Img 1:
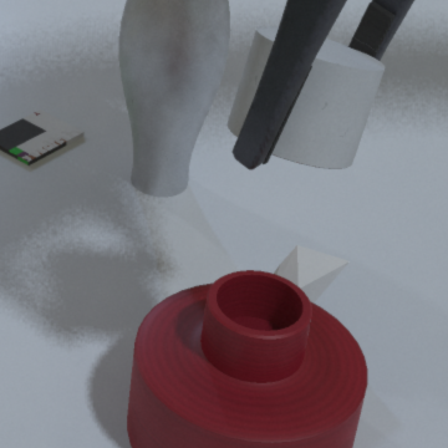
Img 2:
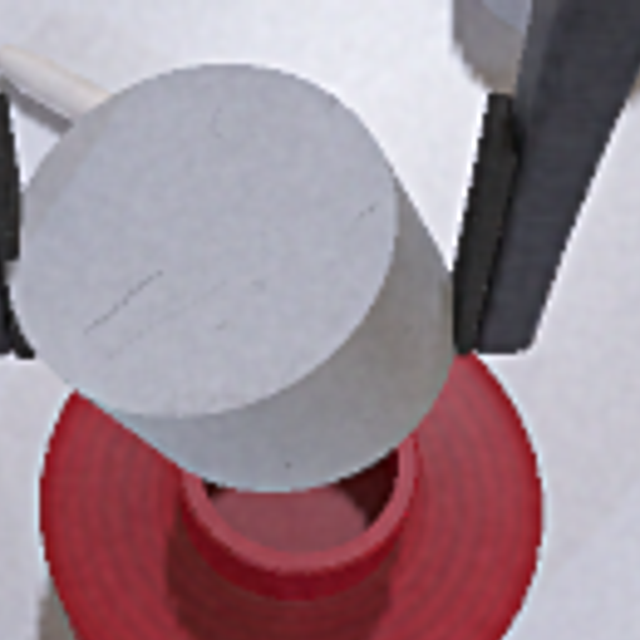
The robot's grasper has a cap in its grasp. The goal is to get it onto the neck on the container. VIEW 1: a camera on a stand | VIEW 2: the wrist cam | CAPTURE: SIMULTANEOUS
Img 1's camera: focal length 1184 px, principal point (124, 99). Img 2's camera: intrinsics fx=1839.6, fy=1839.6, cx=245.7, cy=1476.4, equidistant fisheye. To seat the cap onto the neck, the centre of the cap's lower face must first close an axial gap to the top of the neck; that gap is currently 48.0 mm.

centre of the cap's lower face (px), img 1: (289, 143)
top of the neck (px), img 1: (259, 301)
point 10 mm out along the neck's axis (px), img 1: (264, 272)
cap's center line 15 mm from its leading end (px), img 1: (307, 87)
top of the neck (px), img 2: (299, 460)
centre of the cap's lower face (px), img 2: (284, 331)
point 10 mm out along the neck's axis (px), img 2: (303, 436)
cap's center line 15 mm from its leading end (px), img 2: (235, 277)
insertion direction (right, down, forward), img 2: [-0.02, -0.26, 0.97]
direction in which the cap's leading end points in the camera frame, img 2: [0.29, -0.26, 0.92]
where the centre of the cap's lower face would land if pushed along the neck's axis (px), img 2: (268, 468)
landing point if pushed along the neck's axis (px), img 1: (264, 294)
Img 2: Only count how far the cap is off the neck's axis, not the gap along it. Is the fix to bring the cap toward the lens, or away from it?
Away from the lens, 1.5 mm.
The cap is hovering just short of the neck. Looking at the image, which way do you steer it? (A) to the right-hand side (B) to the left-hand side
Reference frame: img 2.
A
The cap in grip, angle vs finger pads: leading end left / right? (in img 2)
right
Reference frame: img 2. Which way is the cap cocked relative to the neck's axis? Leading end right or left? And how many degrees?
18° right
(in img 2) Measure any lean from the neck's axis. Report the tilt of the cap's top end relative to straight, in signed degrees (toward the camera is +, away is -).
+3°
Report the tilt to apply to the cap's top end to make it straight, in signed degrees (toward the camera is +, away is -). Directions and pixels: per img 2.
-3°
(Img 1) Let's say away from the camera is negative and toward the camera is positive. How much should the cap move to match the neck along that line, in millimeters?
+3.6 mm
